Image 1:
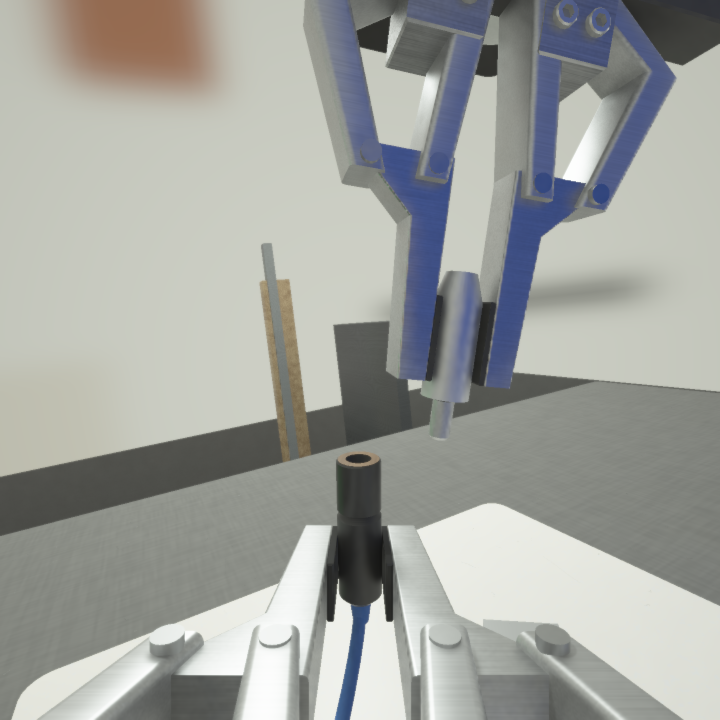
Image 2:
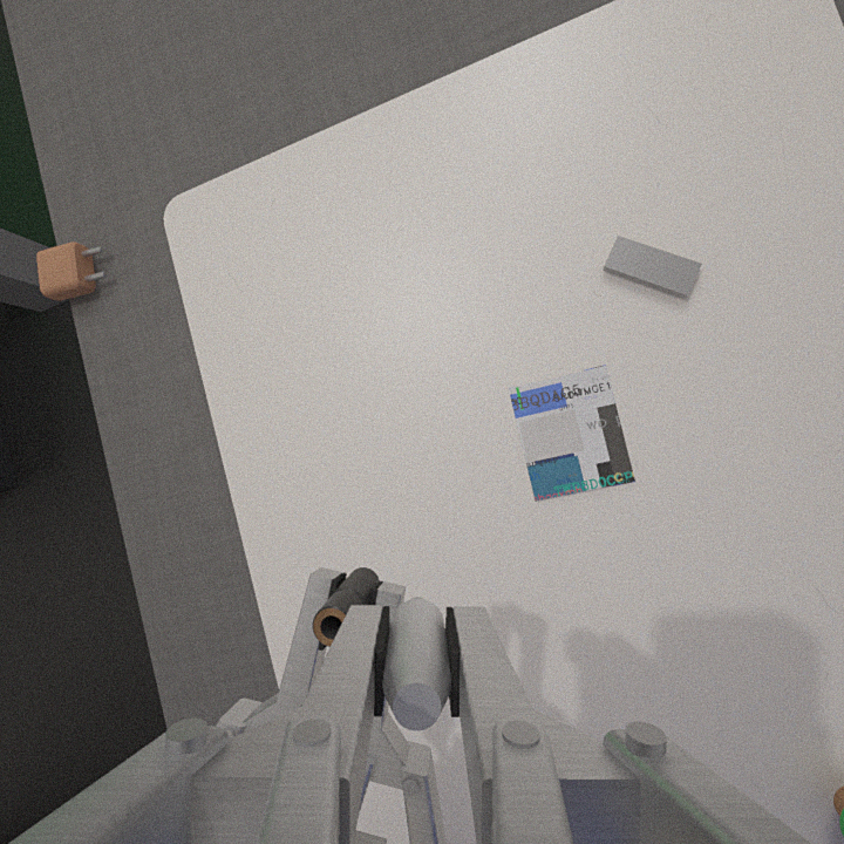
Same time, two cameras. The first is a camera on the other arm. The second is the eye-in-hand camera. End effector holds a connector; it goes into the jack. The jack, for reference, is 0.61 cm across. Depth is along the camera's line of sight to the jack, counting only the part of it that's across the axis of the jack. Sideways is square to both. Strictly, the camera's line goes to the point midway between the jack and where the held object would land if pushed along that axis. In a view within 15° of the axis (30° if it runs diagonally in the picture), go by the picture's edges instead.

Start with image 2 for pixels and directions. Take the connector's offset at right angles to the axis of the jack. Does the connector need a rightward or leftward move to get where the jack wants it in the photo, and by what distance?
Leftward, 16.2 mm
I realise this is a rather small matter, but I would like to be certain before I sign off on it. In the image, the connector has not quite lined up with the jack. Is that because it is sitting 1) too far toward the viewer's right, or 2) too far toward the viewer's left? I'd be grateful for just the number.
1
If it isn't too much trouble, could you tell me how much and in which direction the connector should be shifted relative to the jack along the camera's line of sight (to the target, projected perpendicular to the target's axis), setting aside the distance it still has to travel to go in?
16.7 mm away from the camera
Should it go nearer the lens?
No
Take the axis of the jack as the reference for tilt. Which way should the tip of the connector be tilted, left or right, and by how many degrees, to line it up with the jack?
Right, 6.8 degrees
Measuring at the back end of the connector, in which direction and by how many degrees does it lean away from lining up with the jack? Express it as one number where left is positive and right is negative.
-6.8°
